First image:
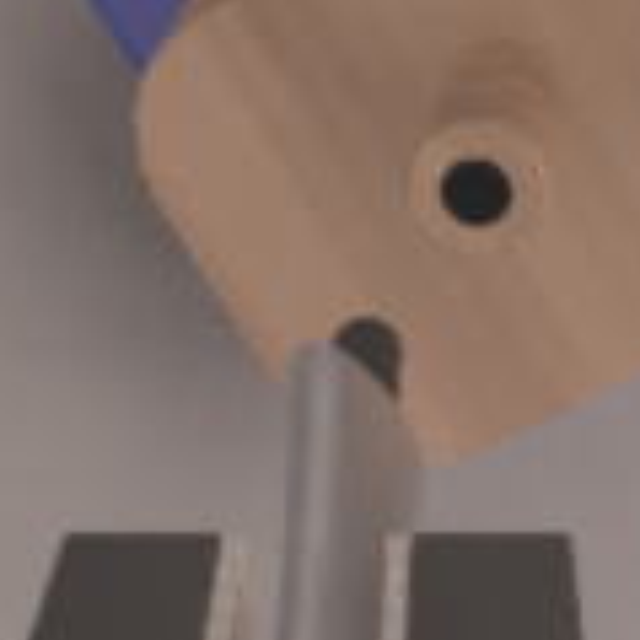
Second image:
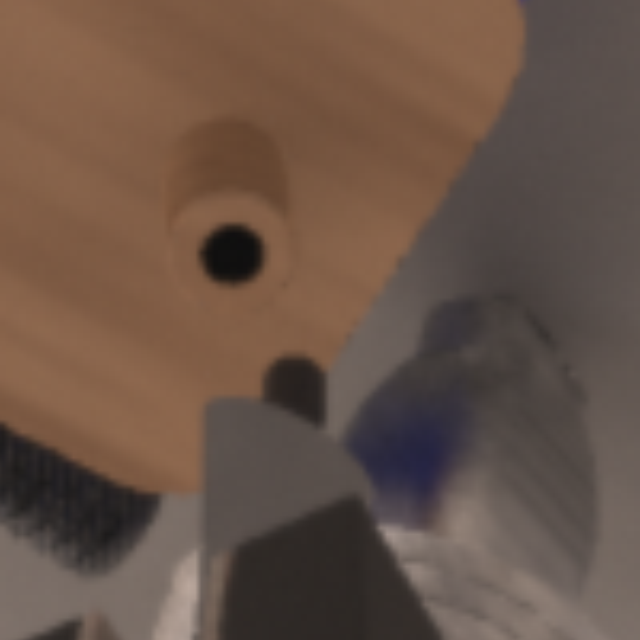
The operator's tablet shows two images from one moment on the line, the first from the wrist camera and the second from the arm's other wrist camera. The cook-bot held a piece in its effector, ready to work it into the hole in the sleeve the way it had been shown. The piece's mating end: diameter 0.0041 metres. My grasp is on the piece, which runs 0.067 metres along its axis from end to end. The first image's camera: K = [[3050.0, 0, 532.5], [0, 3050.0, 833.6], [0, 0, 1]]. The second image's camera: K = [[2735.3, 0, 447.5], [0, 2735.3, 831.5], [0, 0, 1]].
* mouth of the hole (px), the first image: (476, 192)
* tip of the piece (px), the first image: (367, 348)
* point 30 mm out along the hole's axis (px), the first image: (411, 396)
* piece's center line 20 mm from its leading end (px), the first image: (349, 520)
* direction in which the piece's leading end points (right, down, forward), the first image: [0.00, -0.57, 0.82]
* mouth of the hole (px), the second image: (232, 255)
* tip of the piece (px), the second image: (295, 382)
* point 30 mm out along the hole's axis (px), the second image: (250, 435)
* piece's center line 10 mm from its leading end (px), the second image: (287, 455)
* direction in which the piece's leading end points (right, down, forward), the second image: [0.00, -0.57, 0.82]
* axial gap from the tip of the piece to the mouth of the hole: 25 mm
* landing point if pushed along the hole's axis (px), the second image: (275, 238)
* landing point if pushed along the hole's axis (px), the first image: (425, 184)
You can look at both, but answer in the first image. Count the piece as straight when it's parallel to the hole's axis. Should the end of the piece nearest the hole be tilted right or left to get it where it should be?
right
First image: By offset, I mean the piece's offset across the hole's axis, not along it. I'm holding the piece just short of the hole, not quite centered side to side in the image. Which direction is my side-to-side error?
Leftward.
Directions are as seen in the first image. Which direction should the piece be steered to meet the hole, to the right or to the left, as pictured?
It should be steered to the right.
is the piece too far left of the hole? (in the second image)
no
